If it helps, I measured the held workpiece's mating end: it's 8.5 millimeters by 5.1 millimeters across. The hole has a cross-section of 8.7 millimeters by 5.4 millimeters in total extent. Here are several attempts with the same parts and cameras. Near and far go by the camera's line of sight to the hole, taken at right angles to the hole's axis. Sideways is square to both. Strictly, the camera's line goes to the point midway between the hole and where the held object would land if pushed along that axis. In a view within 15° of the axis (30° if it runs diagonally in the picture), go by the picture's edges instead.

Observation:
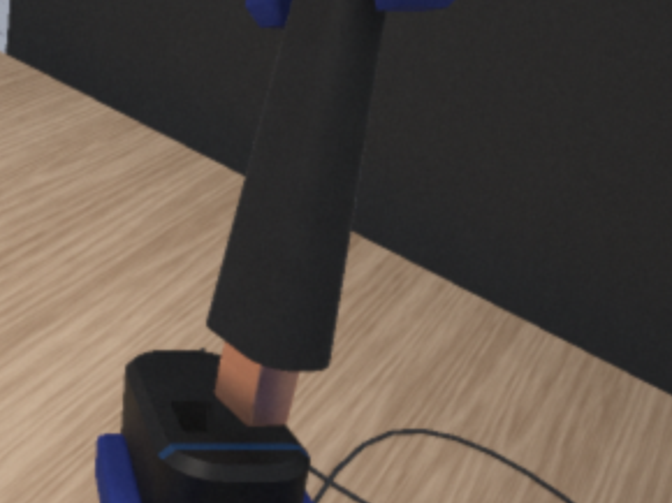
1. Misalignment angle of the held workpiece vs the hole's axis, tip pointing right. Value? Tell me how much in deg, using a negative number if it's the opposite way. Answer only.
-3

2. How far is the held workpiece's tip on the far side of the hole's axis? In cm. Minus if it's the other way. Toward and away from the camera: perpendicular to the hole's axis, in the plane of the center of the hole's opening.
-0.25

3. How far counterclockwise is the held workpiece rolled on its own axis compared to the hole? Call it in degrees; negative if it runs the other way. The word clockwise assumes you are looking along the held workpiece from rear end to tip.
12

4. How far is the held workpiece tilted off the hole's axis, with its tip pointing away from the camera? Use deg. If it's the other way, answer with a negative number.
0
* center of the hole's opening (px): (197, 415)
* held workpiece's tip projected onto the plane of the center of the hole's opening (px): (245, 432)

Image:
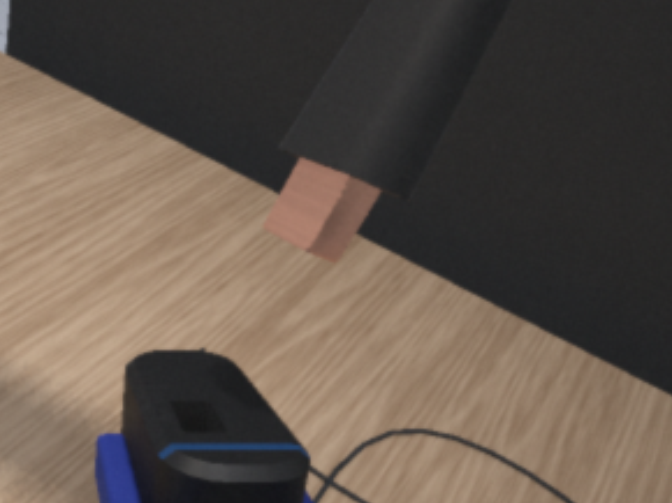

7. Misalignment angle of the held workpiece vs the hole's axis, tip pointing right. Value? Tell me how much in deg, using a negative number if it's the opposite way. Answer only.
-21

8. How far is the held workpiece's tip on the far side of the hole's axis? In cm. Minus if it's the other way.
0.34

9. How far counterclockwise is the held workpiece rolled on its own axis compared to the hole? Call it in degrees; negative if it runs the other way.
18
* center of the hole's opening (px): (197, 415)
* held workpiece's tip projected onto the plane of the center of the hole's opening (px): (271, 415)
